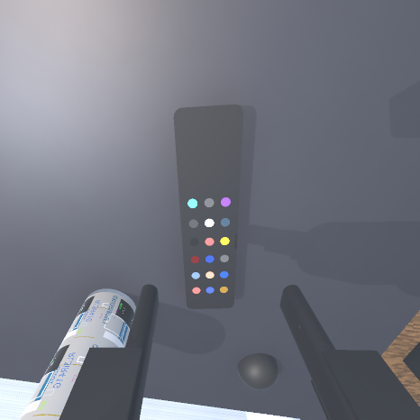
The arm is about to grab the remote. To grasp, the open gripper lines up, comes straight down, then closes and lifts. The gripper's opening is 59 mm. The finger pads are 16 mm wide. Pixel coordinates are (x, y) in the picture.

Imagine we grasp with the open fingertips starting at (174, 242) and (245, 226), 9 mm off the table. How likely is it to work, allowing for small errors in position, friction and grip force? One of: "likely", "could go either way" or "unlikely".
likely
